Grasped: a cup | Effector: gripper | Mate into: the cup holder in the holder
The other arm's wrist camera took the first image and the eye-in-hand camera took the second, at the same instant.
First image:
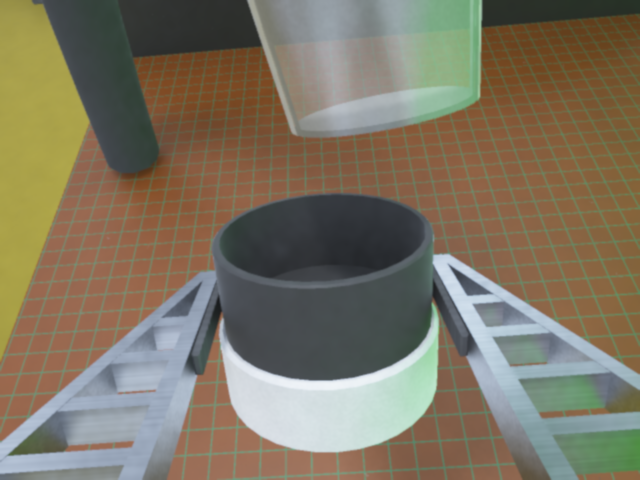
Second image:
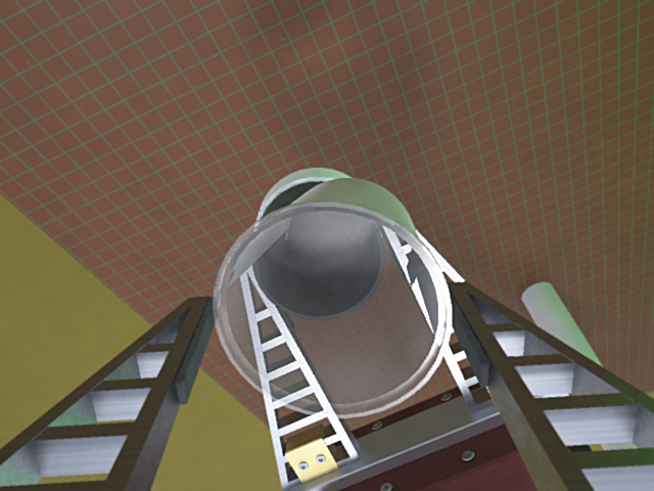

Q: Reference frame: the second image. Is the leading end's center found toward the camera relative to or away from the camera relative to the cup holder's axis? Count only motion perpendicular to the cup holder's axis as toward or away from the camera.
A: Toward
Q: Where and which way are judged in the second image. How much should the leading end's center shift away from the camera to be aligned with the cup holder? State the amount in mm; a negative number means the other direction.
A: 13.9
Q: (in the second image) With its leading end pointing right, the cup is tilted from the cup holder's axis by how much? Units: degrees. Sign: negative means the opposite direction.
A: 8
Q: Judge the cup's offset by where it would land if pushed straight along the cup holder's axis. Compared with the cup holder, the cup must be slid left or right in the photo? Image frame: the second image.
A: Left
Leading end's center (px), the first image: (382, 111)
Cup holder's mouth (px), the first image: (321, 230)
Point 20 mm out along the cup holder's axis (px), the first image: (315, 138)
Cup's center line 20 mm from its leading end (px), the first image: (366, 10)
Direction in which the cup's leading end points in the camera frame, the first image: [0.20, 0.91, 0.36]
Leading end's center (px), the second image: (348, 241)
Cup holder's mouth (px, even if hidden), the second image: (318, 260)
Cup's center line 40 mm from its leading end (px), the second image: (334, 299)
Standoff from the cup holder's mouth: 22.2 mm
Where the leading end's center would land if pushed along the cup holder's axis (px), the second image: (345, 219)
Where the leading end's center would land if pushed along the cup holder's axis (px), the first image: (384, 209)
